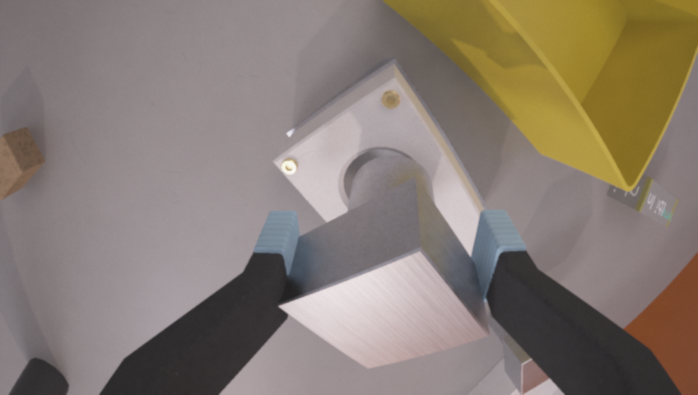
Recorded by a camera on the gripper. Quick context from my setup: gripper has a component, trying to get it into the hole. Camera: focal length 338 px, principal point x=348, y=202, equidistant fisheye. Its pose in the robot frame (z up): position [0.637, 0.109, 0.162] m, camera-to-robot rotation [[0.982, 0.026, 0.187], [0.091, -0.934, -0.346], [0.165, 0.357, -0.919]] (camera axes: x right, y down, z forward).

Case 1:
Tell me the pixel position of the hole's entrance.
x=381, y=187
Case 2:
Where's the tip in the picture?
x=392, y=187
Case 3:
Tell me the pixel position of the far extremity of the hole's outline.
x=380, y=219
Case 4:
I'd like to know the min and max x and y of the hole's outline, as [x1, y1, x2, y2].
[342, 151, 420, 218]
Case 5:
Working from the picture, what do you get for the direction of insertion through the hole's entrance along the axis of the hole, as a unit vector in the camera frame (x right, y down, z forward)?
[0.11, -0.54, 0.83]
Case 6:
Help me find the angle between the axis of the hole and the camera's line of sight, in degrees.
30°
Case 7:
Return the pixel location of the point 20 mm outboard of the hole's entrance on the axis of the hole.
x=379, y=216
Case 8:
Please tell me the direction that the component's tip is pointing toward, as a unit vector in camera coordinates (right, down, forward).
[0.11, -0.61, 0.78]
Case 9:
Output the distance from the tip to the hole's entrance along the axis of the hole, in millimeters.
3.2 mm
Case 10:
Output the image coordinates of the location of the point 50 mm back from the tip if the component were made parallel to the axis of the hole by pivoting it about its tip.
x=390, y=283
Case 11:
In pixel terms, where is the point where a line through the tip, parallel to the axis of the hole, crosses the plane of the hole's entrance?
x=392, y=183
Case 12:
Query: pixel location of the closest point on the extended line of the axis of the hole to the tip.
x=381, y=191
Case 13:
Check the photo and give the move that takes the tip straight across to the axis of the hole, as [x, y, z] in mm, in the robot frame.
[-3.7, -2.3, -1.6]
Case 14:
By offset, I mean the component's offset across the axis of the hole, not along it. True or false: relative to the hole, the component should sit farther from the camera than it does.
True
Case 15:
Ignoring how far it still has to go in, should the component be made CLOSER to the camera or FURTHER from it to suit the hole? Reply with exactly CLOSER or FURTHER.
FURTHER
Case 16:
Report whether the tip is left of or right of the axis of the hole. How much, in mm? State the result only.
Right, 4.2 mm
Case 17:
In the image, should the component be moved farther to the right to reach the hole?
No
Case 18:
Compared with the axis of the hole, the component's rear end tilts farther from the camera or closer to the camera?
Farther
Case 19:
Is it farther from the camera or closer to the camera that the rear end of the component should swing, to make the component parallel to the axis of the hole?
Closer
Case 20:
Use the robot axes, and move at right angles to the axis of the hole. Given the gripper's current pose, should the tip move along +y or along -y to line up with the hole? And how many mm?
-y, 2.3 mm
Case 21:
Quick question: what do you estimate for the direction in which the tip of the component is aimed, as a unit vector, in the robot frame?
[0.24, 0.31, -0.92]
